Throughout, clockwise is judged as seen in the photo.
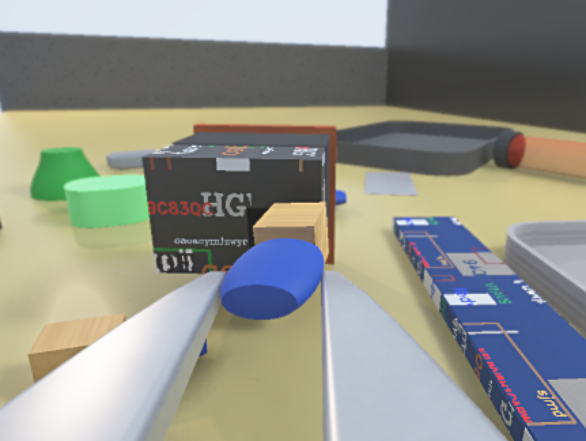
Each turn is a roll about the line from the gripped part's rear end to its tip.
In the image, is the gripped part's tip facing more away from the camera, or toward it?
away

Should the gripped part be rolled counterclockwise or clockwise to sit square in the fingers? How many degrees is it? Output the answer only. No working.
4° clockwise
